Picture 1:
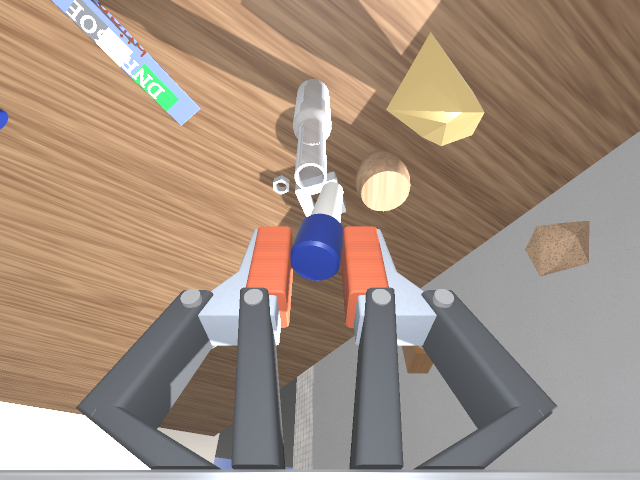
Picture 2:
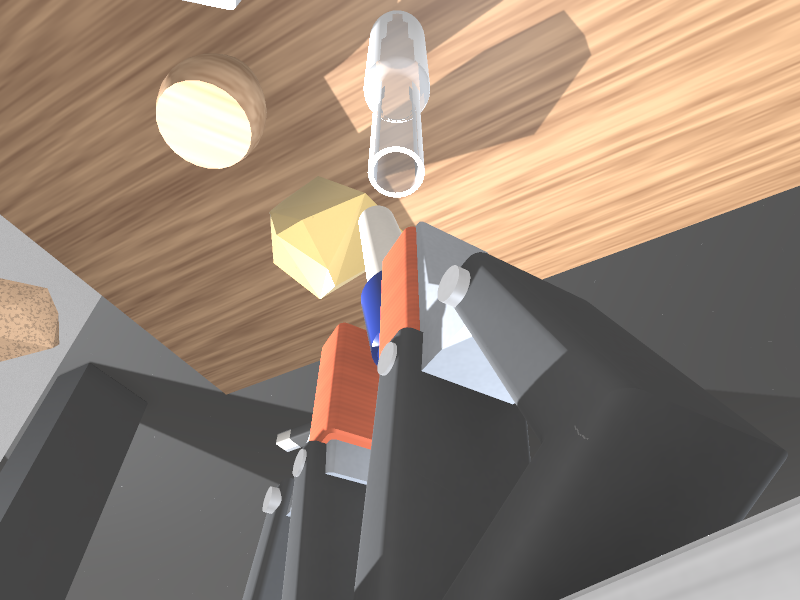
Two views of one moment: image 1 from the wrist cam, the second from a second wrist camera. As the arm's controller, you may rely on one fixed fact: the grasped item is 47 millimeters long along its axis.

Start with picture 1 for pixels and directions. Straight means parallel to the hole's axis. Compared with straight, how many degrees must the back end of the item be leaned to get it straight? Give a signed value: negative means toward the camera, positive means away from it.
+7°
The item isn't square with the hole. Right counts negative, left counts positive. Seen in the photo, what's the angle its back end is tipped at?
9°
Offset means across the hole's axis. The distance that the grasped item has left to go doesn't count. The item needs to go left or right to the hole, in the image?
Left
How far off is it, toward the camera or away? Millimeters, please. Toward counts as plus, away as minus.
-0.6 mm
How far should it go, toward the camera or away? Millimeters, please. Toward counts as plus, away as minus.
+0.6 mm
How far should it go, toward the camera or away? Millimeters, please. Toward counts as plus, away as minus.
+0.6 mm
